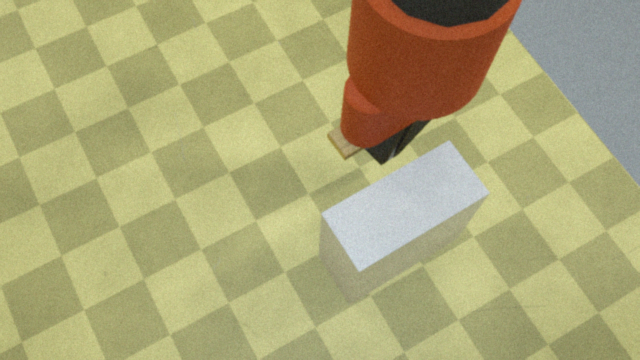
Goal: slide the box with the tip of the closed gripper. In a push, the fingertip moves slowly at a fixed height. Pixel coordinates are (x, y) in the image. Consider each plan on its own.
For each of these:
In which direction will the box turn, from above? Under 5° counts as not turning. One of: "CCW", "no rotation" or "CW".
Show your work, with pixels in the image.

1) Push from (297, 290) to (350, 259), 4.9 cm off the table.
Center of mass: (396, 227)
Looking along the push, its line passes 0.4 cm right of the center of mass.
That leaves almost no lever to turn it.
Answer: no rotation

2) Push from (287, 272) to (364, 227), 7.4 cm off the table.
Center of mass: (396, 227)
Looking along the push, its line passes 0.1 cm left of the center of mass.
That leaves almost no lever to turn it.
Answer: no rotation
